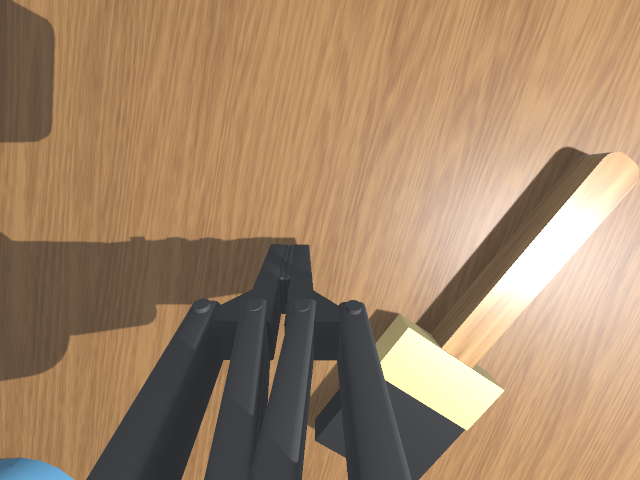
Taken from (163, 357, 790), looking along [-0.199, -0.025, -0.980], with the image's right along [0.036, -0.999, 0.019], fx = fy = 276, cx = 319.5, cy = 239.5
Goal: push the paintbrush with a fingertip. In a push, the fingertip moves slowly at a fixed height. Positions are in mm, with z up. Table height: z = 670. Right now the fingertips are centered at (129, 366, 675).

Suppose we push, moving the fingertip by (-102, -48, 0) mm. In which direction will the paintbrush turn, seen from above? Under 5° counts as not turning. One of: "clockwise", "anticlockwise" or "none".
anticlockwise
